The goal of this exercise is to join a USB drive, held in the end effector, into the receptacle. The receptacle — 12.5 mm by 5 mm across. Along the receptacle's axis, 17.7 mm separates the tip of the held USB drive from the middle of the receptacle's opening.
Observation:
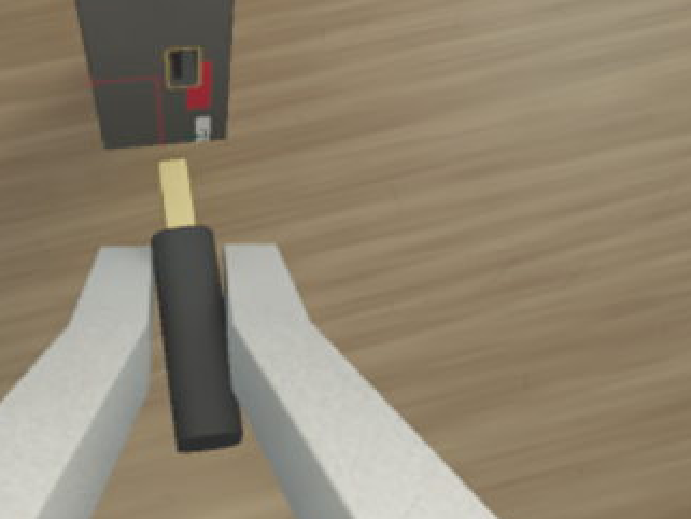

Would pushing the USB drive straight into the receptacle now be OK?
Not yet. Swing the USB drive's tail end 2° left, pivoting on its leading end. Shift the USB drive 0.36 cm right and 0.33 cm toward the camera. Then push it straight in.

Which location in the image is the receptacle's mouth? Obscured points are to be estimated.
(183, 68)

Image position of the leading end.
(172, 173)

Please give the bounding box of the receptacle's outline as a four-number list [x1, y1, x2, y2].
[167, 48, 198, 87]

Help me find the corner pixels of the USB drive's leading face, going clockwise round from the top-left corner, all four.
(157, 161), (185, 157), (186, 185), (160, 188)

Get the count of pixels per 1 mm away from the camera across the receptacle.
2.9

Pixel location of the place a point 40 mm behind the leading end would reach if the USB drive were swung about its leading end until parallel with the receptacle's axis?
(195, 418)

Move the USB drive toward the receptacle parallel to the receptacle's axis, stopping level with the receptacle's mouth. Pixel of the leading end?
(163, 79)

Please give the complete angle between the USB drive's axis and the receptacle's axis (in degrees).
3°
